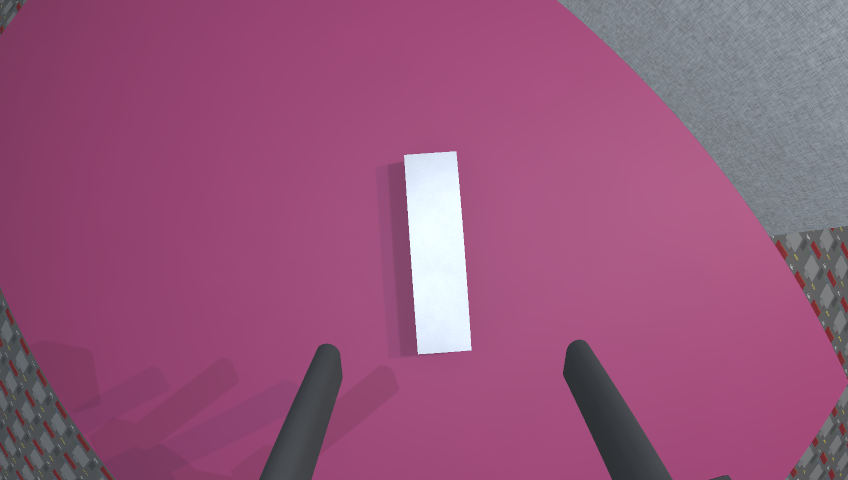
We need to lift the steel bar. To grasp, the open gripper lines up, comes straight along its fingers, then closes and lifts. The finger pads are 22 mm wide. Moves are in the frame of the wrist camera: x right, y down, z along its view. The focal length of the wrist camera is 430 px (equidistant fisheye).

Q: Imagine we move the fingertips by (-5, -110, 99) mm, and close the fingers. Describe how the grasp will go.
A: The fingers miss it, and close on air.

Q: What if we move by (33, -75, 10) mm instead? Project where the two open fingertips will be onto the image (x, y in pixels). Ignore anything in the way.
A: (418, 191) and (624, 192)

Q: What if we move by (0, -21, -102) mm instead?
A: (245, 406) and (708, 389)
